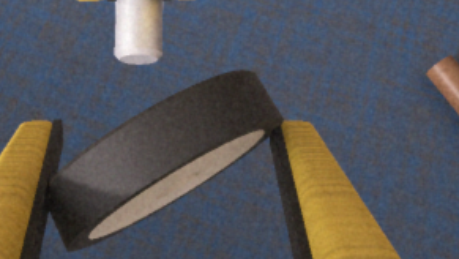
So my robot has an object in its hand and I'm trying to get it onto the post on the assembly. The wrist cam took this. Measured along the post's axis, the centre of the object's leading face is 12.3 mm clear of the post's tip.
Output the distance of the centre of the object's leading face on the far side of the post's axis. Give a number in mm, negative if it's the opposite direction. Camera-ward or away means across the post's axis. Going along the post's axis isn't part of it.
4.7
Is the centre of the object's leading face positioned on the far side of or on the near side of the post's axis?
Far side
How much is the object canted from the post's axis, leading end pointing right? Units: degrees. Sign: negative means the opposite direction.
-29
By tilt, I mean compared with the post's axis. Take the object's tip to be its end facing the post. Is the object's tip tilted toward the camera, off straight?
No.
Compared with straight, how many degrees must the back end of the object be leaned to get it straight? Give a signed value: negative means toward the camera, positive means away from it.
+2°
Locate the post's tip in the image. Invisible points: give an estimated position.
(138, 59)
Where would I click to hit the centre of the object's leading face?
(152, 133)
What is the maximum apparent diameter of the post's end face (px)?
38
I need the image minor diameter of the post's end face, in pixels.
10
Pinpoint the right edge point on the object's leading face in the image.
(253, 77)
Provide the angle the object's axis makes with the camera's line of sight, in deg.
80
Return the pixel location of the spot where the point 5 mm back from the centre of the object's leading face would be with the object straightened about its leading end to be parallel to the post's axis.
(152, 163)
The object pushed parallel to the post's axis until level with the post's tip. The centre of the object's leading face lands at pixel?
(153, 66)
